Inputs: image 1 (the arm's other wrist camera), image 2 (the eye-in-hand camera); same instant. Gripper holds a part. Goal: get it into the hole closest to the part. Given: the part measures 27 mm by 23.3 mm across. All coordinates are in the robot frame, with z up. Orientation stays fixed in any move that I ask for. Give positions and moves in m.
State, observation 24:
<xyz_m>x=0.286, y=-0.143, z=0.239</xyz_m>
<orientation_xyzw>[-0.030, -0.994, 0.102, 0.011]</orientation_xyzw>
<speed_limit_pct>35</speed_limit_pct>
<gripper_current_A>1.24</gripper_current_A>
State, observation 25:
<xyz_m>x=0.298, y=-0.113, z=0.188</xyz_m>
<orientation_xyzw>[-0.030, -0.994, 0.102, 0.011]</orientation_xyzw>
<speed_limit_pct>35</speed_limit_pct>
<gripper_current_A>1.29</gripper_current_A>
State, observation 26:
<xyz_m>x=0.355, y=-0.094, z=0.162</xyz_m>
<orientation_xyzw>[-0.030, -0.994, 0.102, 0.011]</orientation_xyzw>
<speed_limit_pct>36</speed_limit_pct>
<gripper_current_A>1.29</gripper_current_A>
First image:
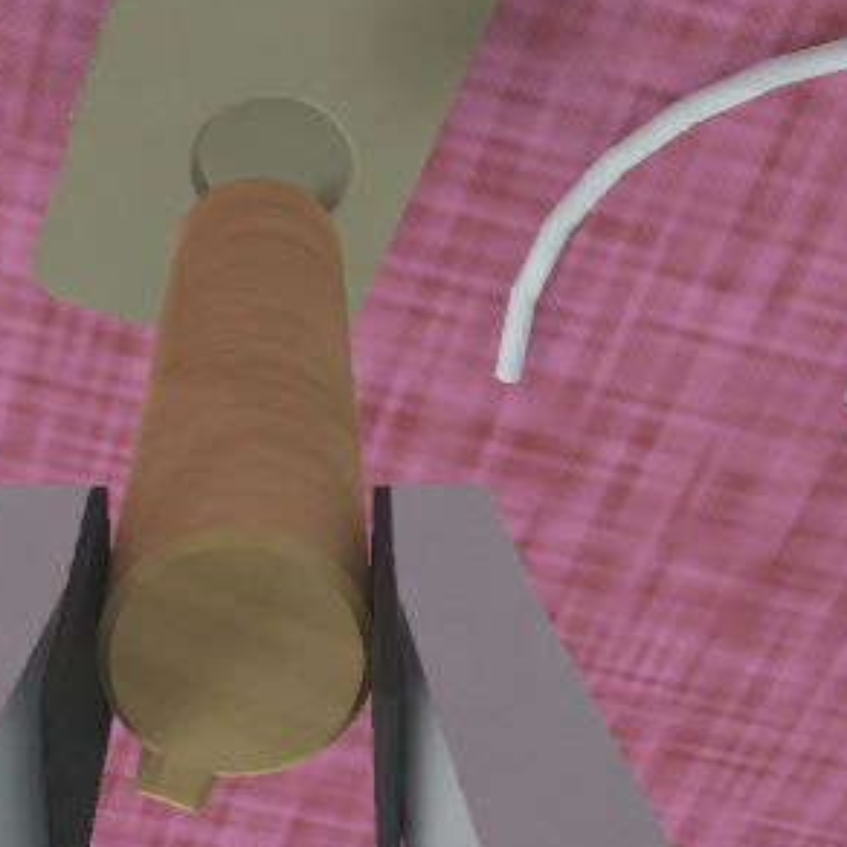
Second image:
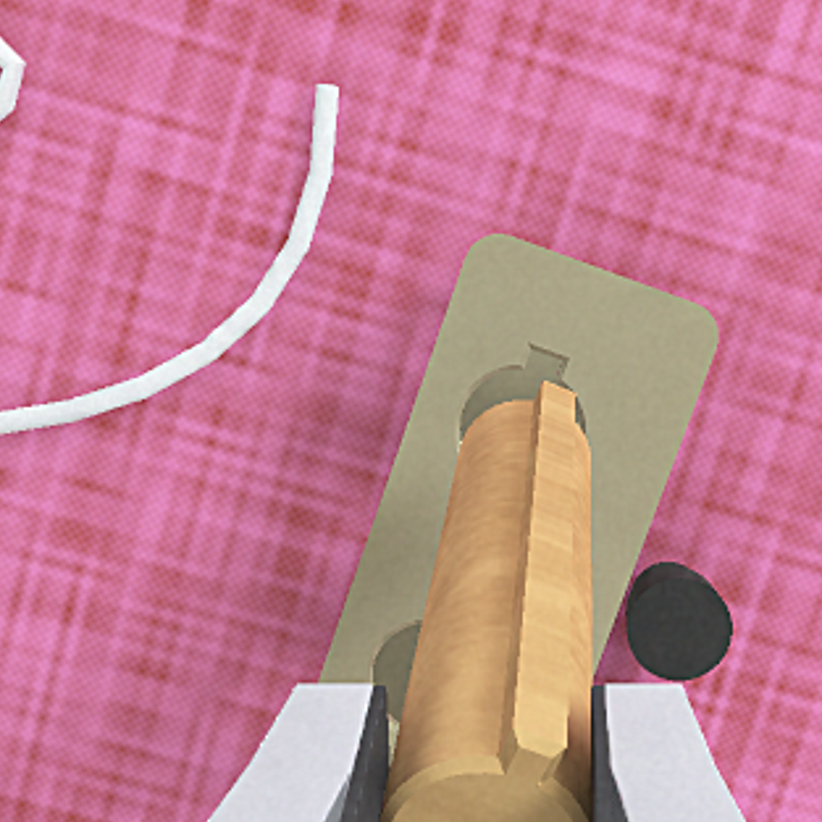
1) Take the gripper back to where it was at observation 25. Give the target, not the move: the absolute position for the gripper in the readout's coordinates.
x=0.298, y=-0.113, z=0.188
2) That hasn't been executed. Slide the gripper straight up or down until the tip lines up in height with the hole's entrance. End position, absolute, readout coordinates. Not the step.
x=0.355, y=-0.094, z=0.135
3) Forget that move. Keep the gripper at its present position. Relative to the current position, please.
x=0.000, y=0.000, z=0.000
